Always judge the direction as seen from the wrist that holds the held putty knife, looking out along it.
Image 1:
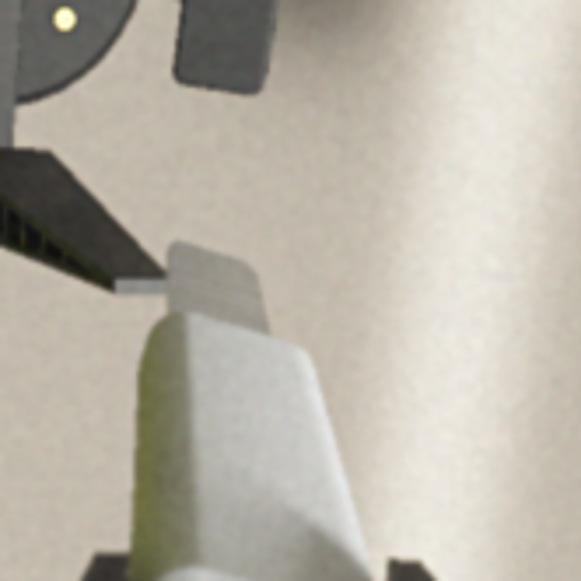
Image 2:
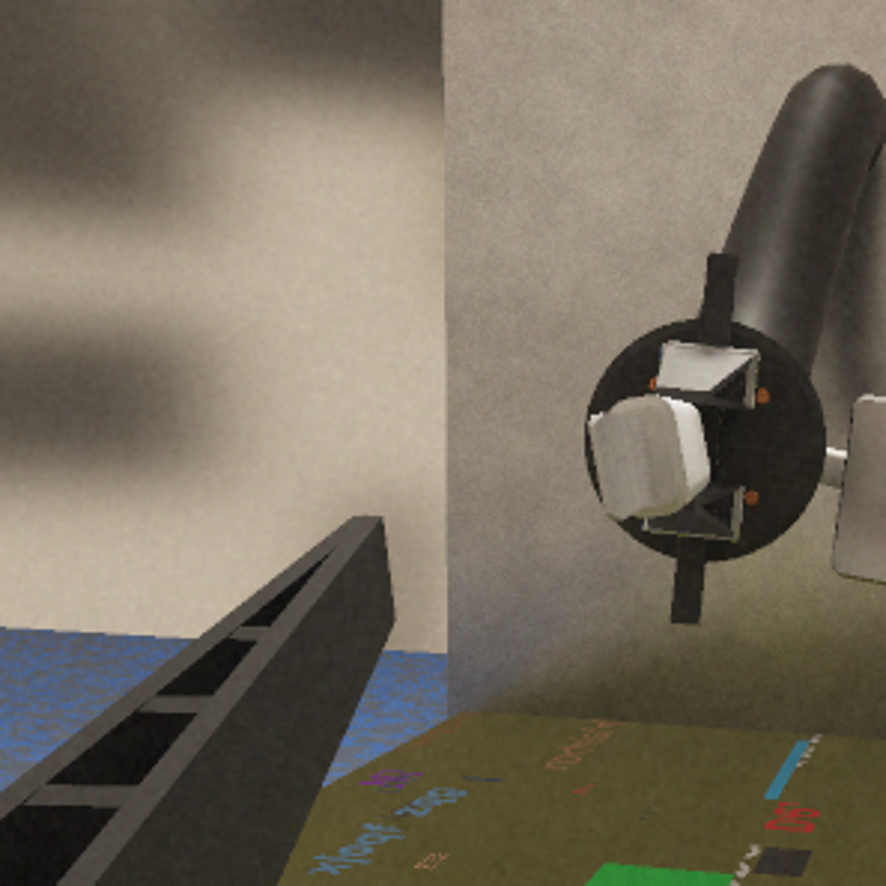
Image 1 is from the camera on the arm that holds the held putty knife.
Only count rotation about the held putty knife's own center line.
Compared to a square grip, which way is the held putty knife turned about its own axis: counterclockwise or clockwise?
clockwise
